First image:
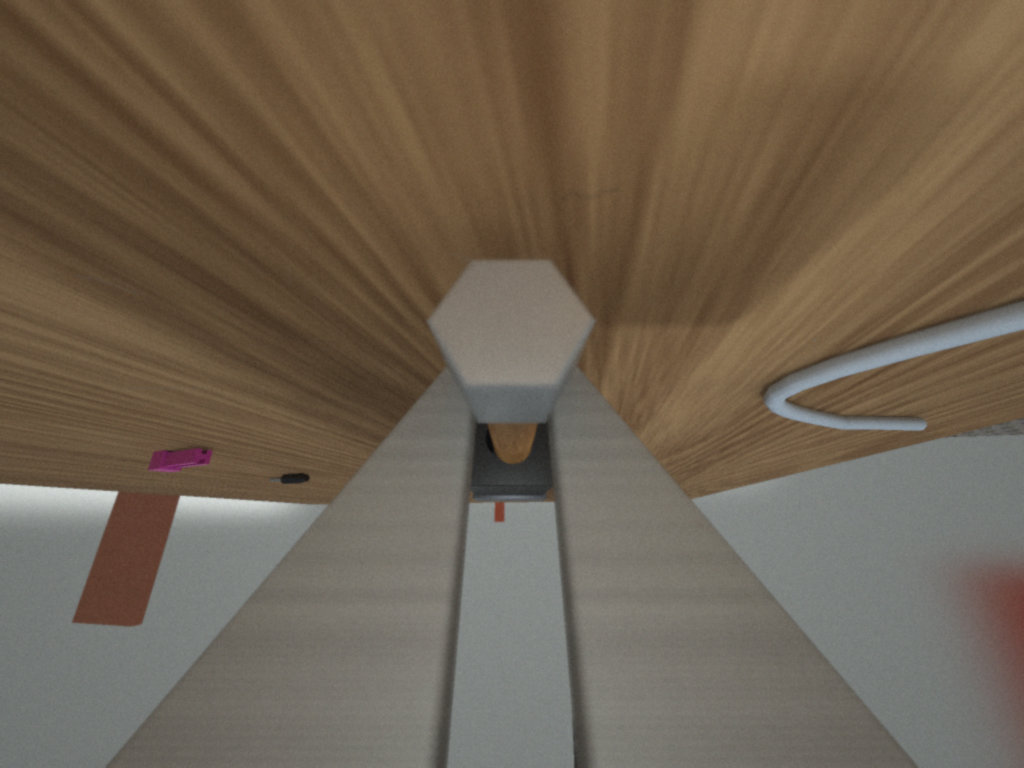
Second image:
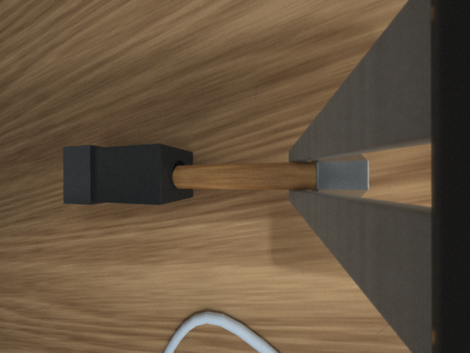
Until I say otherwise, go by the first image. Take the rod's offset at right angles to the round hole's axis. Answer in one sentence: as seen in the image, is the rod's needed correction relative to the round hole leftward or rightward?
Its needed correction is leftward.
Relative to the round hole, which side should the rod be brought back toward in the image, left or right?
Left
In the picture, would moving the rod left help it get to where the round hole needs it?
Yes
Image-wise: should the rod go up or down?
Up
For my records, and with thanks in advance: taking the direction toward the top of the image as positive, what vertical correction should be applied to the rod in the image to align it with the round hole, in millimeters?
+2.8 mm
